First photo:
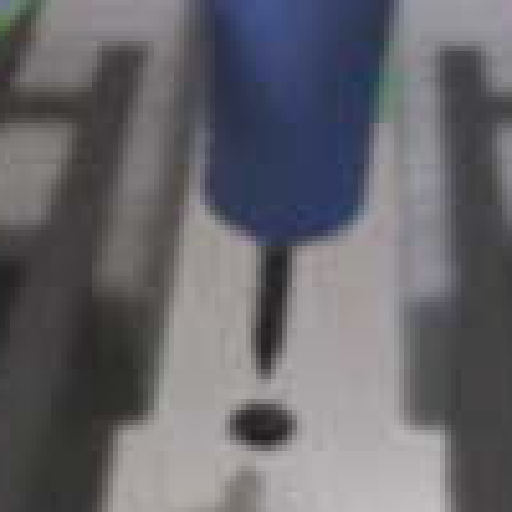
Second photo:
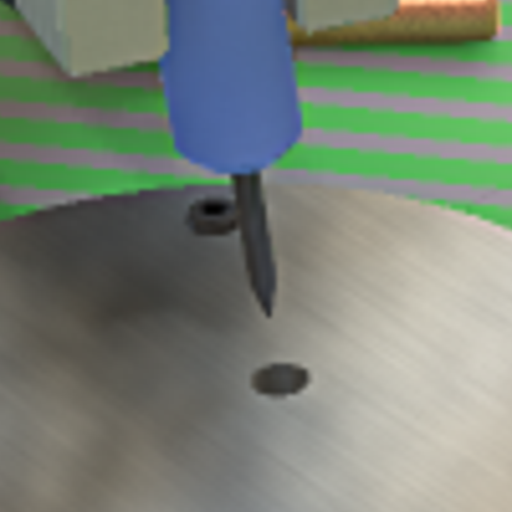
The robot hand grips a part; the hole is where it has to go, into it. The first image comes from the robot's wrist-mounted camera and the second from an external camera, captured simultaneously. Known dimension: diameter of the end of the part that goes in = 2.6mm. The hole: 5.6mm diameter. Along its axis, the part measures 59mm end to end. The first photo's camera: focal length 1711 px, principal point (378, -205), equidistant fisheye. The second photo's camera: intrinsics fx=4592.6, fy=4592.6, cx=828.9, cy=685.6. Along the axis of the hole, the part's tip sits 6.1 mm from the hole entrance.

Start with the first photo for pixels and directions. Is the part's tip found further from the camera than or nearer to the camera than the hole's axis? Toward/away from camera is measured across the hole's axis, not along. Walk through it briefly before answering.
The first photo: tip at (263, 381), hole at (262, 425)
The second photo: tip at (269, 317), hole at (280, 379)
Let g be the gap along the axis, d the offset away from the first photo's camera, and s the offset to the right in the first photo
s ≈ 0.0 mm
In the first photo it looks 3.4 mm out along the axis: 0.71 g + 0.7 d = 3.4
In the second photo it looks 5.8 mm out along the axis: 0.85 g - 0.49 d - 0.19 s = 5.8
Solving: g = 6.1 mm, d = -1.3 mm
Final answer: nearer
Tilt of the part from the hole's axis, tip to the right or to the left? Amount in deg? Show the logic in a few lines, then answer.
Tip at (263, 381)
30 mm back along its center line: (296, 64)
If it were straight, that would be at (271, 53)
The difference has a component of 25.1 px to the right
At about 15.05 px/mm, that's 25.1 / 15.05 = 1.7 mm
Its back end leans asin(1.7 / 30) = 3° that way, so its tip points to the left
Final answer: left, 3°
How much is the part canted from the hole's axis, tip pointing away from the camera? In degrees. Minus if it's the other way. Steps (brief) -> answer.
If it were straight, the part would be seen about 47° from end-on
It's seen about 45° from end-on
Its back end leans 47 - 45 = 2° nearer to the camera, so its tip points further from the camera
Final answer: 2
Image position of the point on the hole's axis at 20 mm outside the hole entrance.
(266, 230)
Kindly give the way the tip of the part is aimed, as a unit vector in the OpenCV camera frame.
[-0.11, 0.90, 0.43]
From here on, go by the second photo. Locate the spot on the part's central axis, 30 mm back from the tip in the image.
(220, 25)
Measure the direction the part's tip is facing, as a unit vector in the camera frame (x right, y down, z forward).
[0.07, 0.81, 0.59]
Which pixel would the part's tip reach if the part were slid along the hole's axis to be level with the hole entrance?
(274, 373)
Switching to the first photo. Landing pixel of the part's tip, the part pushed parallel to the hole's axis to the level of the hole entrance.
(262, 436)
